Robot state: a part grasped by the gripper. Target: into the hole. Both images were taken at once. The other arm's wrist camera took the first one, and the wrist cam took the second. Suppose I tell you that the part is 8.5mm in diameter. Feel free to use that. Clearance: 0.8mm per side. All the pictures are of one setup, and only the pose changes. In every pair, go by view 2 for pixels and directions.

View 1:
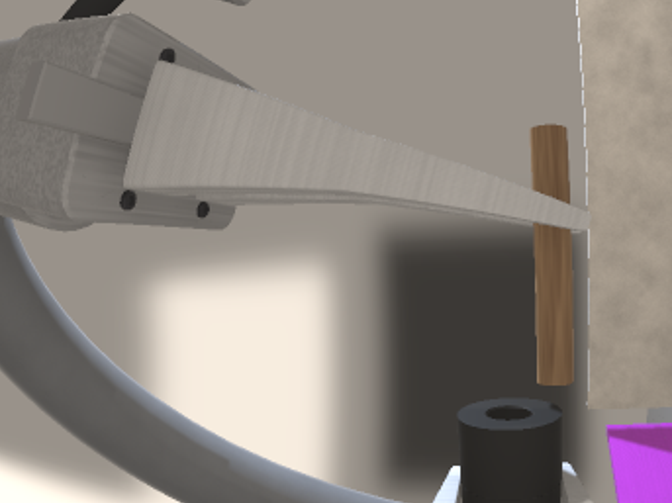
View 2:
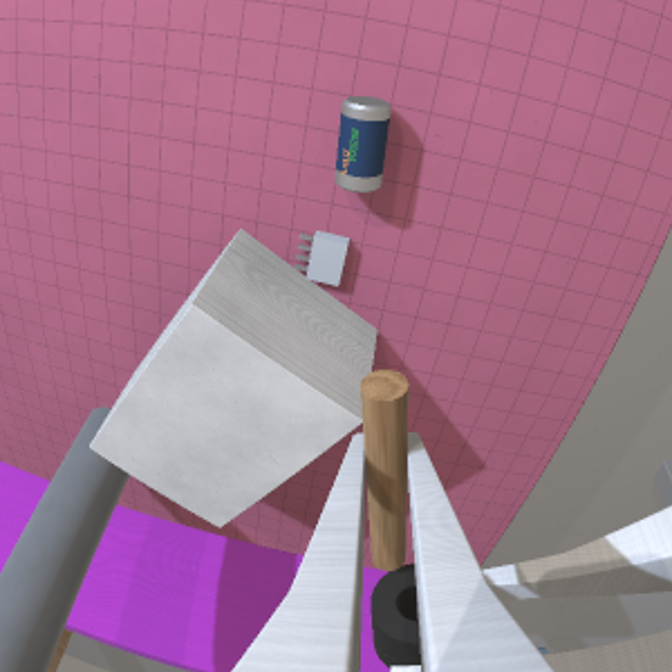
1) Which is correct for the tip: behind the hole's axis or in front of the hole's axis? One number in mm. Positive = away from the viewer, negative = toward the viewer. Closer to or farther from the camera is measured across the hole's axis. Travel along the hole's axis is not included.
10.4
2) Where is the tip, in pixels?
(388, 556)
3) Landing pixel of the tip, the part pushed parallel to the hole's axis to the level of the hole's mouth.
(388, 566)

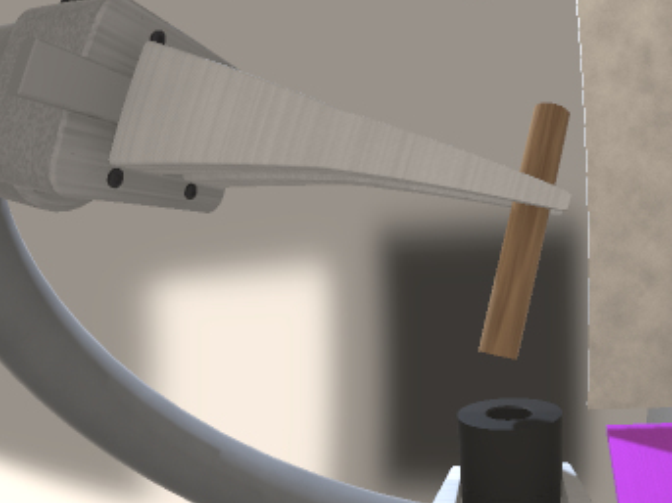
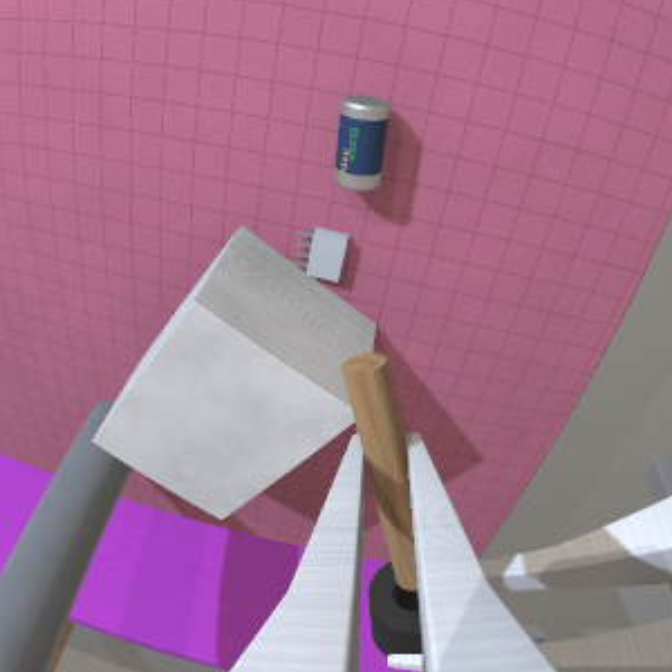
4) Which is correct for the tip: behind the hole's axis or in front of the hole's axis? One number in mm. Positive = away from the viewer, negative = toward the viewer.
-2.2
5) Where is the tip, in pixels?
(414, 577)
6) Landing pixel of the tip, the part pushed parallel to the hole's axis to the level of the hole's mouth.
(413, 600)

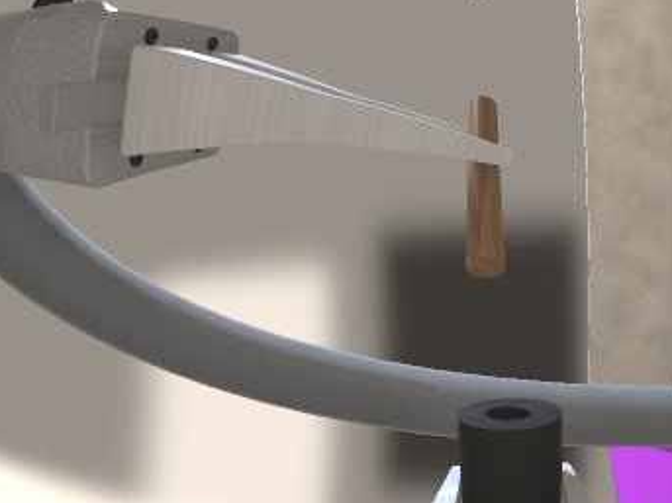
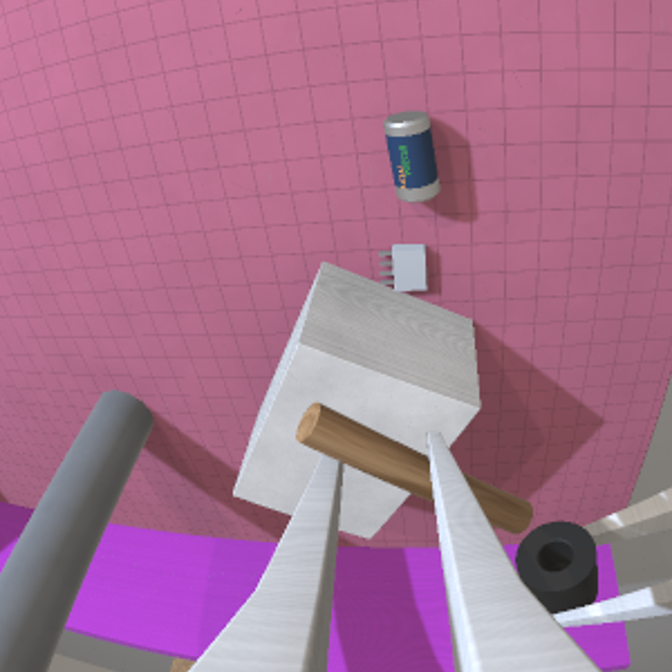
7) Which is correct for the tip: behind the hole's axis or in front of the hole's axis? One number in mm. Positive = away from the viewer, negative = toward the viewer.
-4.4
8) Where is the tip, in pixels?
(519, 517)
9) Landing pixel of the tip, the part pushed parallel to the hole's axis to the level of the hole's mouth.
(535, 574)

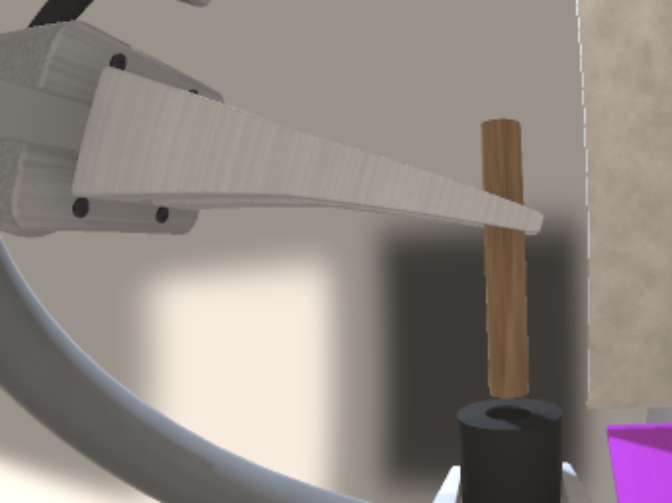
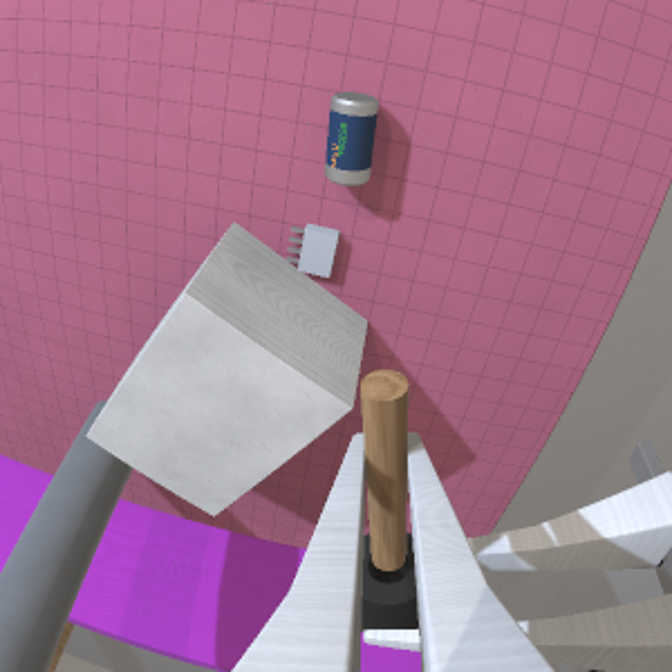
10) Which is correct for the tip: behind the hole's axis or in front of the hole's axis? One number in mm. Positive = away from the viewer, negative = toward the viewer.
0.0
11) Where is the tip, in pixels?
(388, 556)
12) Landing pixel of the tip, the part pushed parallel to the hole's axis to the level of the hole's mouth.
(388, 565)

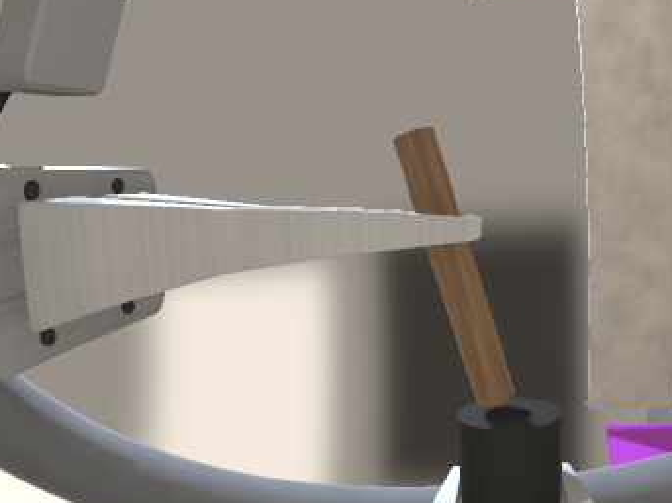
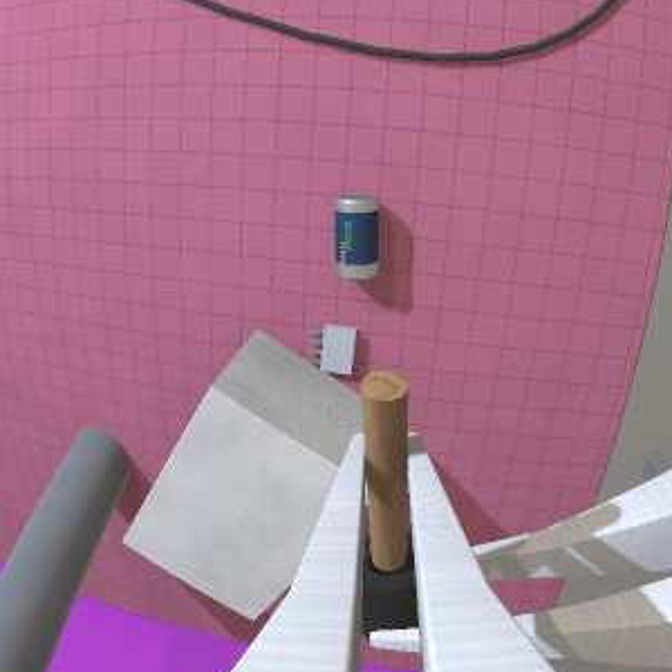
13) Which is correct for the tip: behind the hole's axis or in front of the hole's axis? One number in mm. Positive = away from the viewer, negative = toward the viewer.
-2.8
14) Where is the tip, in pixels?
(388, 556)
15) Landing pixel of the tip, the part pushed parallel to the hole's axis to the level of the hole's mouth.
(390, 566)
